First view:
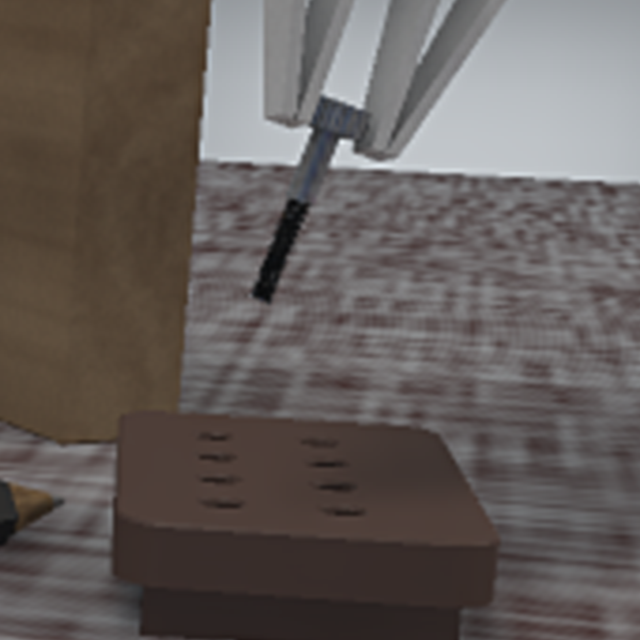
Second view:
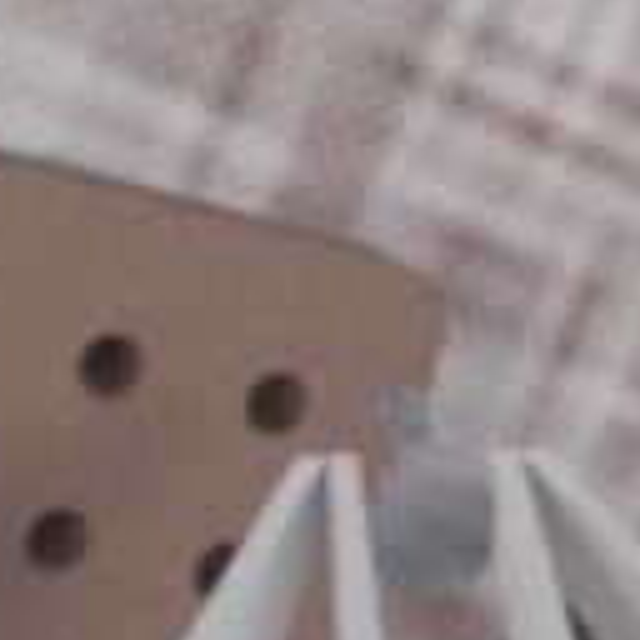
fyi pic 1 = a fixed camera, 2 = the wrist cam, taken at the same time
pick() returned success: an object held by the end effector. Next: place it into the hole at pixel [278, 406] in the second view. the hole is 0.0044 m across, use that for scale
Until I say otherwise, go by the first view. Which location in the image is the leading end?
[259, 301]

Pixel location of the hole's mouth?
[221, 502]

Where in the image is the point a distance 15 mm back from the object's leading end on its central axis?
[315, 160]

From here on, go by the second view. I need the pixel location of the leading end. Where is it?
[401, 410]

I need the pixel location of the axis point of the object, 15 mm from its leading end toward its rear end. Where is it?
[420, 496]

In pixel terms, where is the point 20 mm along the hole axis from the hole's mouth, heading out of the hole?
[384, 494]

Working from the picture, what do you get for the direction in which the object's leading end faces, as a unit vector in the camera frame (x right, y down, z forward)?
[0.00, -0.16, 0.99]

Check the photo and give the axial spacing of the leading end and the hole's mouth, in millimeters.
22 mm

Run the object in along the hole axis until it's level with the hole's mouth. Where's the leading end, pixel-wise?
[279, 321]

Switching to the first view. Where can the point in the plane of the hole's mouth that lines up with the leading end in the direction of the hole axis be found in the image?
[240, 515]

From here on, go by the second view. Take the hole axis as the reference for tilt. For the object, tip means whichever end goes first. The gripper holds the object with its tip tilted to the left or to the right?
The tip is tilted to the right.

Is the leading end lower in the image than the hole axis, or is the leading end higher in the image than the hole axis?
higher

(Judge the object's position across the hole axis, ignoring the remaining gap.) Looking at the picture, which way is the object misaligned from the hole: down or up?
Up

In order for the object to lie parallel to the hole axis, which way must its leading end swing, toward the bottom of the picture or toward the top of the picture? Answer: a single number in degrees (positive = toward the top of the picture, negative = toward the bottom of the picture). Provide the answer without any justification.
-1.1

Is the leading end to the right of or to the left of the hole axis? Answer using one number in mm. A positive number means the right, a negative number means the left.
0

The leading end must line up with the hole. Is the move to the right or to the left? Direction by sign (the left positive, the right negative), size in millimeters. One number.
0

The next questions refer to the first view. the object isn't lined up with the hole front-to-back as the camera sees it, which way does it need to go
back, away from the camera
